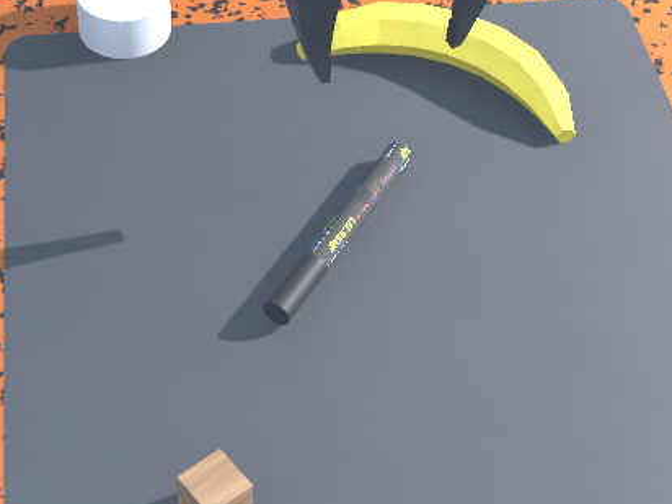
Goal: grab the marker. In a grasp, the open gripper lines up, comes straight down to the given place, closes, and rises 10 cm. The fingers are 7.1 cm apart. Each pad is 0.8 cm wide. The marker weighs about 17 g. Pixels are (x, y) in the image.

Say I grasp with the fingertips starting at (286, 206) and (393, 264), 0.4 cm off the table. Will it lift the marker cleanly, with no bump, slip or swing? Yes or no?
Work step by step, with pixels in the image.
Way in: clear.
The fingers overlap it by 1.2 cm from their tips.
Width at the pads: 1.5 cm
Once gripped, the pads press on it head-on.
Weight: about 17 g
Center of mass: (340, 229), 0.1 cm horizontally from the middle of where it's gripped
The pads can hold that.
Answer: Yes
